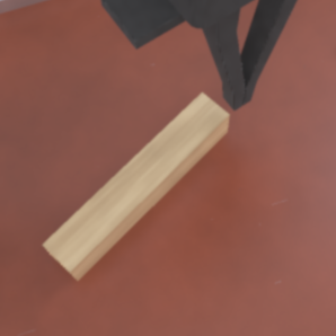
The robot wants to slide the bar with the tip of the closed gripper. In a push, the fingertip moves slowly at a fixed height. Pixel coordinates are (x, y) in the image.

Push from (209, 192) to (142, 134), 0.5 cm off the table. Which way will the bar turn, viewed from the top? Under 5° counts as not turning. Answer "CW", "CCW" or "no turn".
CCW
